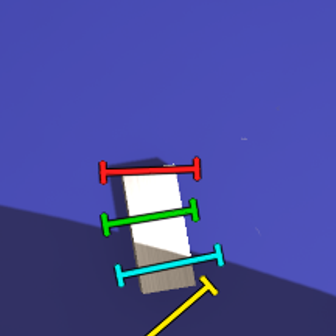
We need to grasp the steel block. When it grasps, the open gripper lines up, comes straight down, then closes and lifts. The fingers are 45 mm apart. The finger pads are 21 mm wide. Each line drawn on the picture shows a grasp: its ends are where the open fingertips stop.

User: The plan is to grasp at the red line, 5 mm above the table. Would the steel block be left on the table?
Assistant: No.
